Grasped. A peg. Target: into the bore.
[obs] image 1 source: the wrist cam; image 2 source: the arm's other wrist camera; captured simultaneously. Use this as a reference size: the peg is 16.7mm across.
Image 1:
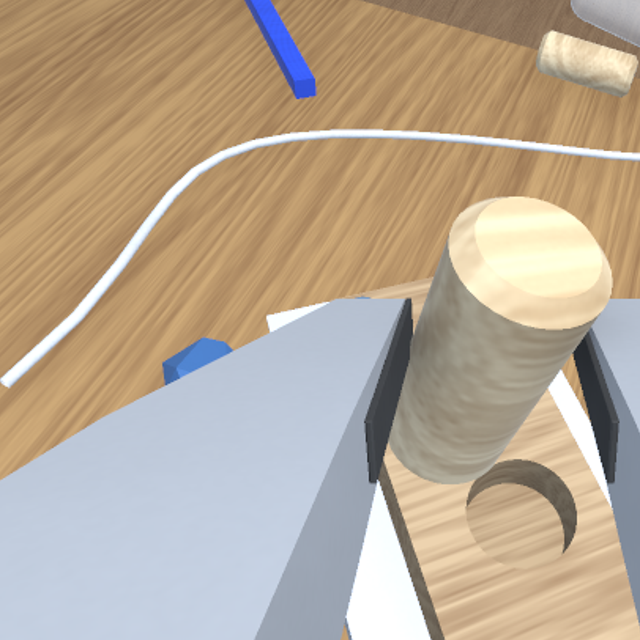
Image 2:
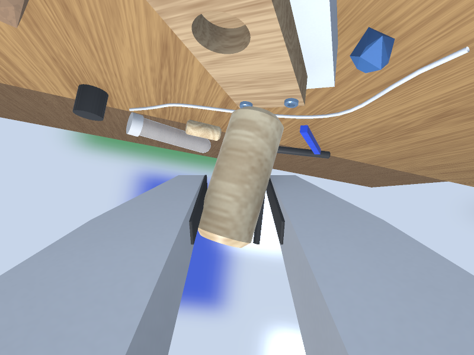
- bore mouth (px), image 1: [521, 511]
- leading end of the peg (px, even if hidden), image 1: [442, 432]
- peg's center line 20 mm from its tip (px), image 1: [482, 354]
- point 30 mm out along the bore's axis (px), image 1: [557, 426]
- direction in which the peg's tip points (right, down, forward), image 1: [-0.29, 0.60, 0.75]
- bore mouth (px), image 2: [221, 35]
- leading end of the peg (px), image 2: [259, 116]
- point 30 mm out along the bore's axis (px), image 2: [207, 122]
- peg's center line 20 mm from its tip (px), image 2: [240, 177]
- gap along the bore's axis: 26 mm
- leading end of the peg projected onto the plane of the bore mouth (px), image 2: [268, 40]
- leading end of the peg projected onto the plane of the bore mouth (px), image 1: [431, 506]

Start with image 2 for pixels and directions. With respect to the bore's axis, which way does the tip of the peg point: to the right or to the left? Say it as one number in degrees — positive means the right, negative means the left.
10

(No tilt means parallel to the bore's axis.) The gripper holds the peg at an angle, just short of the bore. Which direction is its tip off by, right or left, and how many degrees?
Right, 10 degrees

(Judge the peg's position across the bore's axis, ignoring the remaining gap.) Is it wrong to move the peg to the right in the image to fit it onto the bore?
Yes

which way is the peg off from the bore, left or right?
right
